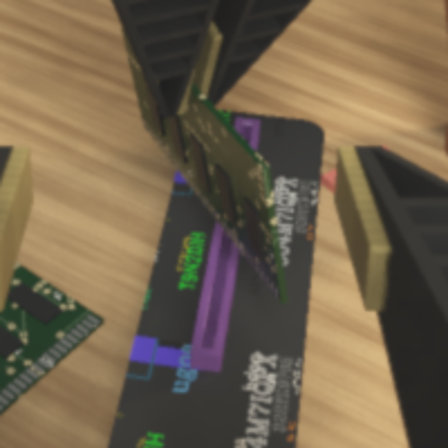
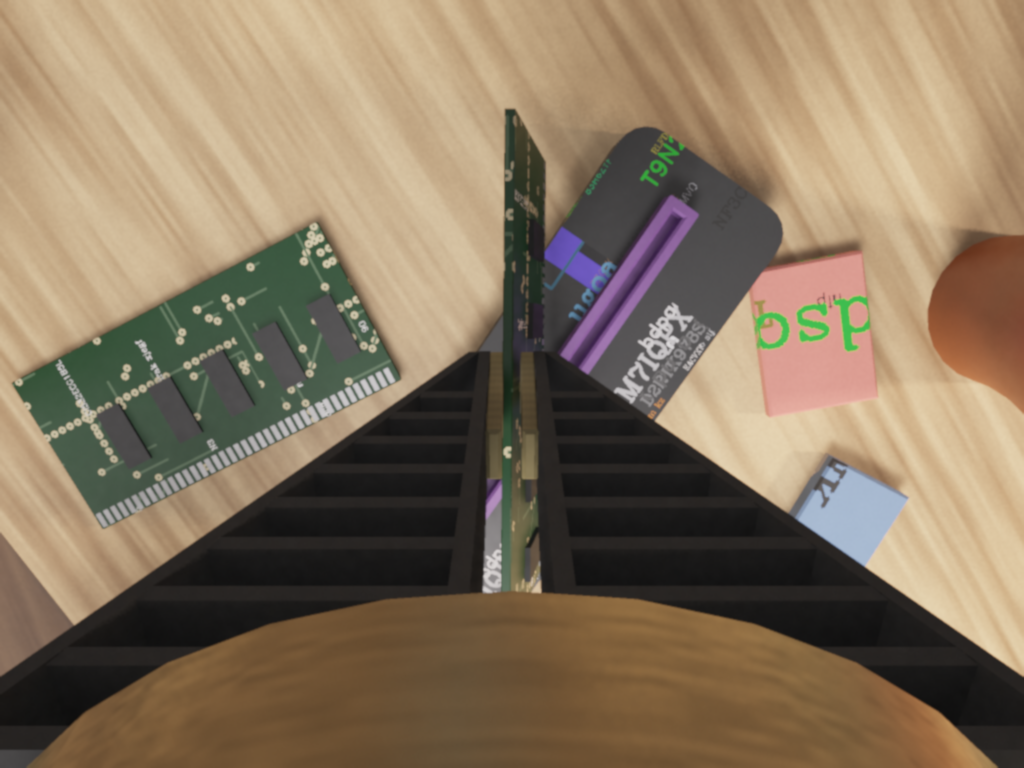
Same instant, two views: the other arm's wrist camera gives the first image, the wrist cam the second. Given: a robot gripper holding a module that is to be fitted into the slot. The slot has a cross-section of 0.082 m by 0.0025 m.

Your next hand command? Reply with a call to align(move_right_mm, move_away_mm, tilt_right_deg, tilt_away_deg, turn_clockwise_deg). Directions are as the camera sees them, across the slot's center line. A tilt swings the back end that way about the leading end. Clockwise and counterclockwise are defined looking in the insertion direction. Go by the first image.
align(5.8, -1.0, 10, -1, 34)
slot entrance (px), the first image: (229, 222)
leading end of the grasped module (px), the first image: (207, 205)
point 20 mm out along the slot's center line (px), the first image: (233, 163)
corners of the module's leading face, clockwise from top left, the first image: (146, 130), (151, 128), (284, 297), (278, 300)
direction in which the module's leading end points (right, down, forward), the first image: [0.16, 0.76, 0.64]
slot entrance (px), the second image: (561, 382)
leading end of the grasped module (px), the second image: (539, 368)
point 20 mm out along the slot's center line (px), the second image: (567, 402)
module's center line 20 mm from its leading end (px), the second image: (525, 374)
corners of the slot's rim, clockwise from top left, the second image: (670, 215), (680, 222), (461, 537), (451, 531)
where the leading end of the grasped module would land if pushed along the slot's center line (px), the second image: (539, 365)
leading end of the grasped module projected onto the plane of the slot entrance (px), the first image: (207, 218)
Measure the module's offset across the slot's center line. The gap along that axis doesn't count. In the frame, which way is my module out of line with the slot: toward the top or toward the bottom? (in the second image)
top
